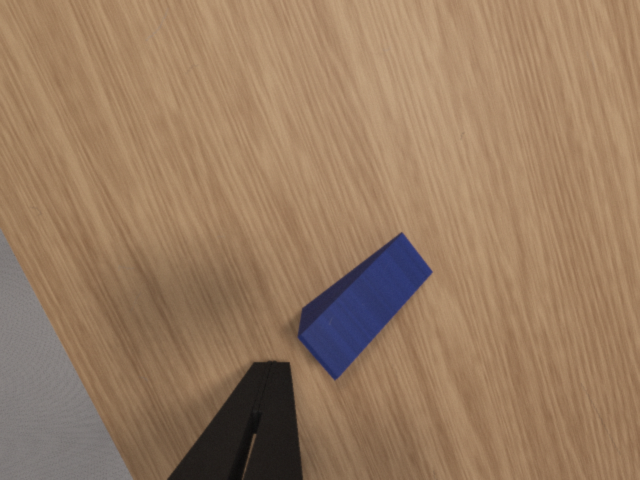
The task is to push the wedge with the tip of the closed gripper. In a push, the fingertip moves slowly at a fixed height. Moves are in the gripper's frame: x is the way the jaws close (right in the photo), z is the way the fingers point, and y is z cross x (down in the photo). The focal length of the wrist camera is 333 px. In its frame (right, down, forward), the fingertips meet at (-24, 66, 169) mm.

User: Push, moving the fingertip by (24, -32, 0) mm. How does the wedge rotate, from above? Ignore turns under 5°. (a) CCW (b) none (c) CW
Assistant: c

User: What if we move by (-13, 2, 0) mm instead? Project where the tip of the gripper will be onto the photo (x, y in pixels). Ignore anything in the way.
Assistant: (246, 373)
